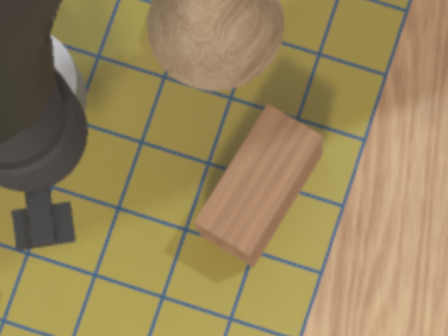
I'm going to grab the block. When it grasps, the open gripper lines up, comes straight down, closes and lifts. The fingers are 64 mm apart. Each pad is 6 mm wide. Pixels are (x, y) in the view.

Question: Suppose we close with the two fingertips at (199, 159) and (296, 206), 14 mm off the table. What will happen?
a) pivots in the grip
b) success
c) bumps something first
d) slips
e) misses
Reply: b
